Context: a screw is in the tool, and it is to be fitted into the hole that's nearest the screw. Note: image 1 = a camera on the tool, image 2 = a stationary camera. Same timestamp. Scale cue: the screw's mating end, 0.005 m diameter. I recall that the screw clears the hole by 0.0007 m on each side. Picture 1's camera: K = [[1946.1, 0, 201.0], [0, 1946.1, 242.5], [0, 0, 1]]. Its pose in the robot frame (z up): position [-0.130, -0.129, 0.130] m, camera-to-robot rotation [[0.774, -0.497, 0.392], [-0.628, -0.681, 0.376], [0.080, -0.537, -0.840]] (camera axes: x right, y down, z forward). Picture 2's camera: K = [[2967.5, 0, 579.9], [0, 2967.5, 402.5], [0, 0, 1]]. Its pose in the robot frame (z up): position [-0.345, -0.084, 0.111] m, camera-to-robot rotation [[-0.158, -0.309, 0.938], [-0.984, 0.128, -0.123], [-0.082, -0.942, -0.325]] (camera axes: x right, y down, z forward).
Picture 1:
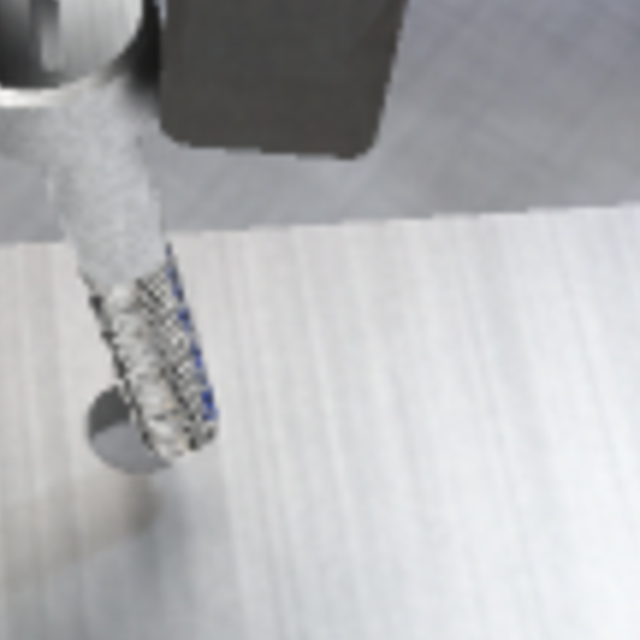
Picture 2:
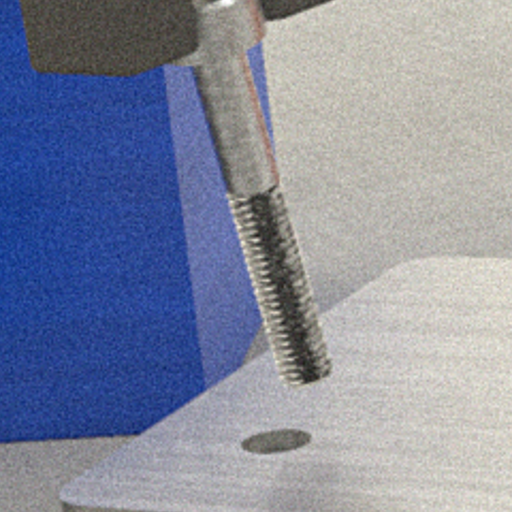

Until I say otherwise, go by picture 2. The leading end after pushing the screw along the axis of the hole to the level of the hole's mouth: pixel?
(314, 436)
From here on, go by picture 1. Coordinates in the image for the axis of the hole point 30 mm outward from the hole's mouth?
(170, 143)
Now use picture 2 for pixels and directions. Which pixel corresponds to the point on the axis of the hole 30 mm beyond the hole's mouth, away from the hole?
(236, 116)
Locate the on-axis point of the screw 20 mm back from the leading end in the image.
(251, 177)
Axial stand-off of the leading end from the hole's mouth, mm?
5.8 mm
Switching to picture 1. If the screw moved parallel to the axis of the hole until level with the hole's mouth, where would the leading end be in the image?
(172, 467)
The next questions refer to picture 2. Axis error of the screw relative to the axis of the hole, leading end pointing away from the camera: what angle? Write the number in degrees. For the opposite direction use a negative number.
10
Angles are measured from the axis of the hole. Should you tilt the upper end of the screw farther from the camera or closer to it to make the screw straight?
farther
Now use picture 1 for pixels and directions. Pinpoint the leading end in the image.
(179, 424)
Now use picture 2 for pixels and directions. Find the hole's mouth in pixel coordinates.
(276, 441)
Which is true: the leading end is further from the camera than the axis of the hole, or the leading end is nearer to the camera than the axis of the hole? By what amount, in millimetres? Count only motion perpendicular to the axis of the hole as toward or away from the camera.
0.1 mm further
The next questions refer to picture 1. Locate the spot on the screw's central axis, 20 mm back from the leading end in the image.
(118, 237)
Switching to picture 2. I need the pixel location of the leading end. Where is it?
(307, 375)
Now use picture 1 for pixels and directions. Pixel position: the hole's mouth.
(137, 427)
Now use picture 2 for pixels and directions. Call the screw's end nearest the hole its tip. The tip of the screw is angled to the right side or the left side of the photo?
It is angled to the right side.
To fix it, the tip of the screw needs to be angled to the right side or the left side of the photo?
It needs to be angled to the left side.
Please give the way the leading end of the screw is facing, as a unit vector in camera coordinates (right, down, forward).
[0.20, 0.85, 0.49]
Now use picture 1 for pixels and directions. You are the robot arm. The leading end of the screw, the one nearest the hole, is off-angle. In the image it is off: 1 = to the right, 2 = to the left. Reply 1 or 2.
1
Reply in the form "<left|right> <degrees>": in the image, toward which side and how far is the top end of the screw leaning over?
left 13
